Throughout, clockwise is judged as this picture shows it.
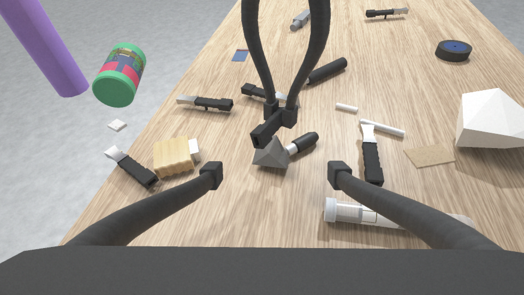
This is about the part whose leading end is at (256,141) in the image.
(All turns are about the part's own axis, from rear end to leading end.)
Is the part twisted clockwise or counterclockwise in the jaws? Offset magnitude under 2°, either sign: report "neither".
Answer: counterclockwise
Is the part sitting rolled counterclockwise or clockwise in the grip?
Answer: counterclockwise
